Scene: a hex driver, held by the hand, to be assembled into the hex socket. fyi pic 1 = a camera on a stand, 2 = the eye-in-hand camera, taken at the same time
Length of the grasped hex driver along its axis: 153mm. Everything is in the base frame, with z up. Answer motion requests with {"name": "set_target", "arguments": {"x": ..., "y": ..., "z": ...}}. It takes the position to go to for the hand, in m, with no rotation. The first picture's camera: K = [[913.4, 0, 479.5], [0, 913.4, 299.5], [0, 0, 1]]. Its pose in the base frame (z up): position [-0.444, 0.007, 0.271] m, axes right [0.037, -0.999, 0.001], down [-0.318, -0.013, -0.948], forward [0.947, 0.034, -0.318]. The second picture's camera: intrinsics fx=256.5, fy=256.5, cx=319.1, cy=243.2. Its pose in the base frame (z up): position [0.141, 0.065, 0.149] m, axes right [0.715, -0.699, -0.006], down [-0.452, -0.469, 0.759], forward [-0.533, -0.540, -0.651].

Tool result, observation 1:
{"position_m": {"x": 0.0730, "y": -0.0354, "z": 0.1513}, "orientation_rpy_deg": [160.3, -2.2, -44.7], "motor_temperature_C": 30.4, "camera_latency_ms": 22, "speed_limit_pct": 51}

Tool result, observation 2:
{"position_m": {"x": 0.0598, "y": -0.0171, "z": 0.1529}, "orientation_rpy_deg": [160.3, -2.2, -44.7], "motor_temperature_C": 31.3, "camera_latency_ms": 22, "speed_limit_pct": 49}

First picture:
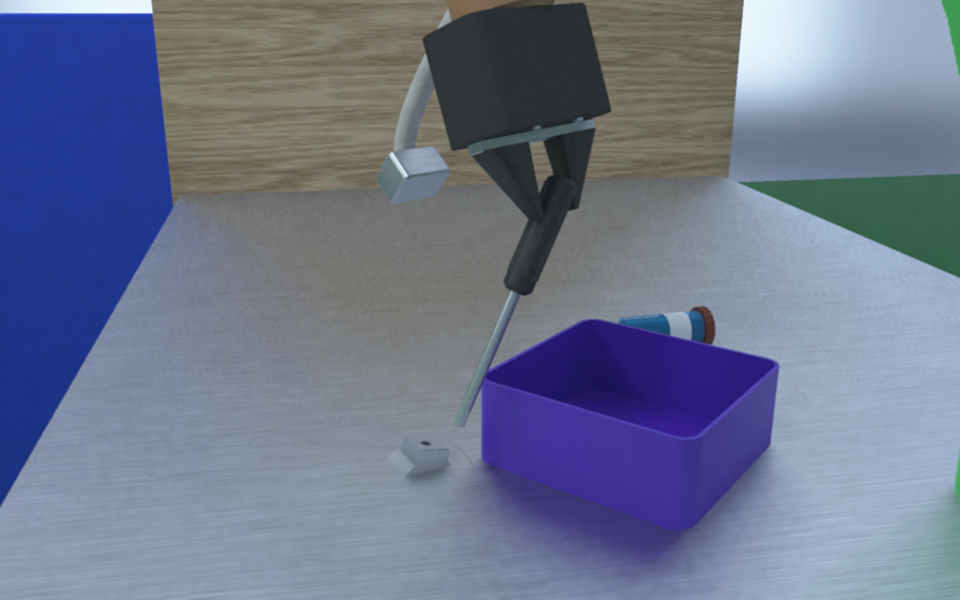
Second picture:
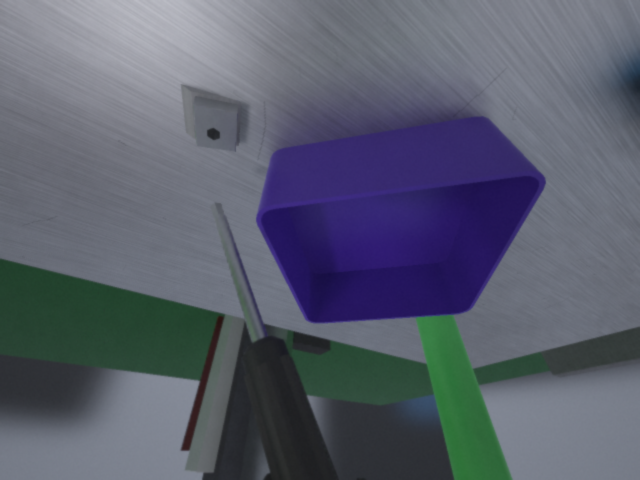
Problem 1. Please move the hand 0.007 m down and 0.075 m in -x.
{"name": "set_target", "arguments": {"x": -0.0152, "y": -0.0171, "z": 0.1459}}
